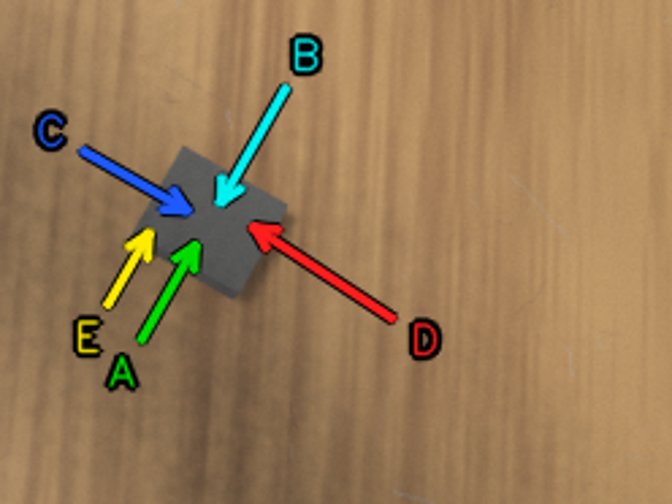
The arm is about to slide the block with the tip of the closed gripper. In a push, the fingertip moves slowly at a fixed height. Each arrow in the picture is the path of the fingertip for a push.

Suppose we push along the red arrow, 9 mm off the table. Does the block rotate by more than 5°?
Yes
